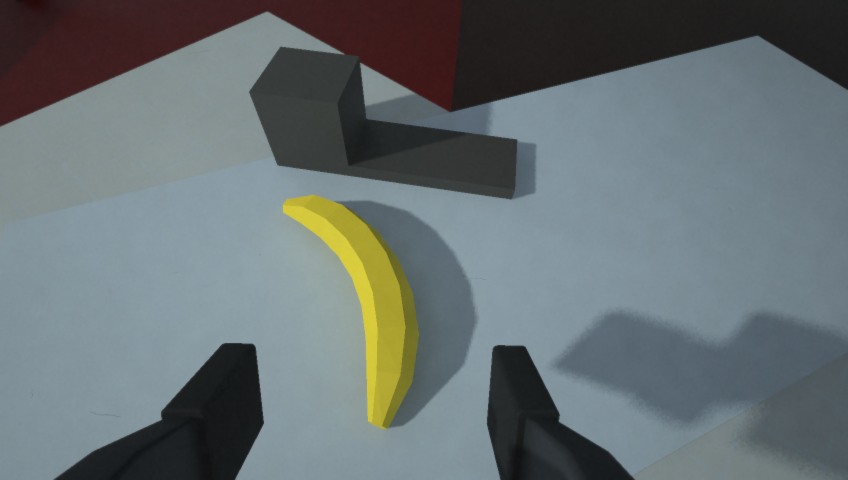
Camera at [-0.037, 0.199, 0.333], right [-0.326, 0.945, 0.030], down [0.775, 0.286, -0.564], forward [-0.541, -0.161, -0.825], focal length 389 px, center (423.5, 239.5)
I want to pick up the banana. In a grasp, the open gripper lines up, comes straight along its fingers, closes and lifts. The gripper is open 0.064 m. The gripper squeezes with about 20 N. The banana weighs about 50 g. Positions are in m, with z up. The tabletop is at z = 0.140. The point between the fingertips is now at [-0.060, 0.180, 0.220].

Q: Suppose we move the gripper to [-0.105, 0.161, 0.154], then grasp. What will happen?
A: It's held firmly, and lifts cleanly.

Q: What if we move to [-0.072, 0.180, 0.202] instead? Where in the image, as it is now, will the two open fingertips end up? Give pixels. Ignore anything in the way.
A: [297, 363] and [488, 364]

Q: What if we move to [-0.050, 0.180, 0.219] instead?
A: [240, 422] and [480, 423]

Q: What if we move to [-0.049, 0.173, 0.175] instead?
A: [263, 439] and [440, 439]
